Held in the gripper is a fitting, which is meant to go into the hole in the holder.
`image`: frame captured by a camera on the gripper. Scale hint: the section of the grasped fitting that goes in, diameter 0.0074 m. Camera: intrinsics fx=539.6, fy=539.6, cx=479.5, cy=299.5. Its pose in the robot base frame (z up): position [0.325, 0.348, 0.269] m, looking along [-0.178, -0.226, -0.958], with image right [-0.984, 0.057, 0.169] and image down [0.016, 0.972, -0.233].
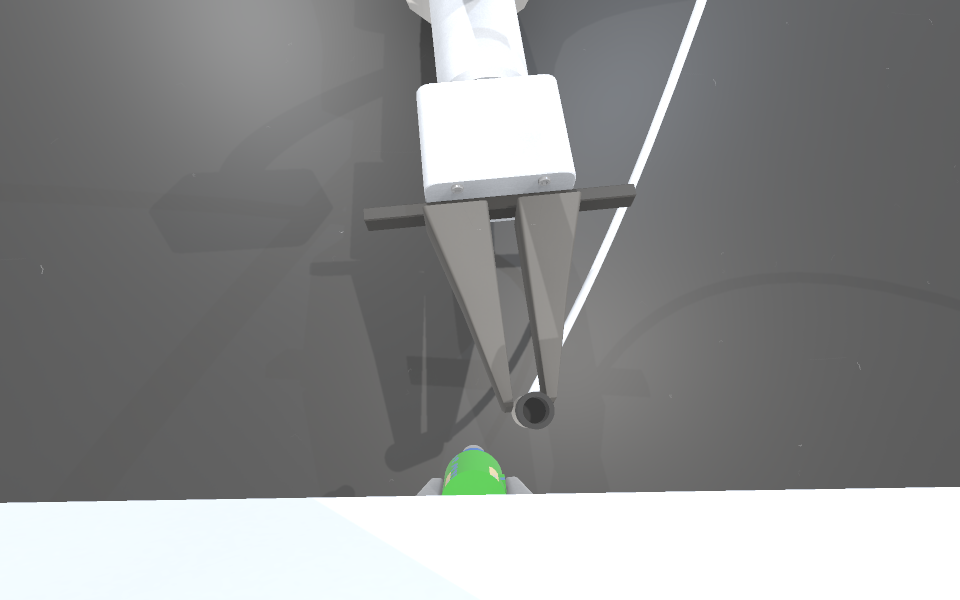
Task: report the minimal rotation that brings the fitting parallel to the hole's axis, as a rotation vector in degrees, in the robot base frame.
[11, -1, -2]
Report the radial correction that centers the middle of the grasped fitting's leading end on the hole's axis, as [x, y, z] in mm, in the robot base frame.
[-20.3, -12.7, 3.3]
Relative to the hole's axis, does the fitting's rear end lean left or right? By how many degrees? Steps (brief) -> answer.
Tip at (473, 456)
30 mm back along its center line: (473, 490)
If it were straight, that would be at (474, 465)
The difference has a component of 0.6 px left
At about 4.02 px/mm, that's 0.6 / 4.02 = 0.1 mm
Its rear end leans asin(0.1 / 30) = 0° that way
Answer: 0 degrees
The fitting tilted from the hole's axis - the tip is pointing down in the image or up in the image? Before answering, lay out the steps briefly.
Tip at (473, 456)
30 mm back along its center line: (473, 490)
If it were straight, that would be at (474, 465)
The difference has a component of 25.1 px down in the image
At about 4.21 px/mm, that's 25.1 / 4.21 = 6.0 mm
Its rear end leans asin(6.0 / 30) = 12° that way, so its tip points up in the image
Answer: Up
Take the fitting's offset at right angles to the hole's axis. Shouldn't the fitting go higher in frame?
Yes
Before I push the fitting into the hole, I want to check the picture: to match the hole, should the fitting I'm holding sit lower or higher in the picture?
higher
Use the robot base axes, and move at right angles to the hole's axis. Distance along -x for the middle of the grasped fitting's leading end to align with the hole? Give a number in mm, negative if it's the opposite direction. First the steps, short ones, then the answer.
Move right ≈ 19.8 mm, along [-0.99, 0.06, 0.15]
Move down in the image ≈ -13.9 mm, along [0.05, 1.00, -0.02]
x: 19.8 × -0.99 + -13.9 × 0.05 = -20.3 mm
Answer: 20.3
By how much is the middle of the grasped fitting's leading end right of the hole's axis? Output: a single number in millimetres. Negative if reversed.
-19.8
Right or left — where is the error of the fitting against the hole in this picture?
Left
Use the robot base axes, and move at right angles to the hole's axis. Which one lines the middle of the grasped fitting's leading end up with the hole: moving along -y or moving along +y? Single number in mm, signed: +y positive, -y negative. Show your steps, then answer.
Move right ≈ 19.8 mm, along [-0.99, 0.06, 0.15]
Move down in the image ≈ -13.9 mm, along [0.05, 1.00, -0.02]
y: 19.8 × 0.06 + -13.9 × 1.0 = -12.7 mm
Answer: -12.7
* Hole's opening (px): (536, 410)
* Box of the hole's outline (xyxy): [522, 396, 549, 423]
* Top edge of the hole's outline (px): (535, 396)
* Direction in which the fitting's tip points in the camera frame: [-0.01, 0.01, 1.00]
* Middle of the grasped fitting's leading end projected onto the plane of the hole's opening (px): (473, 456)
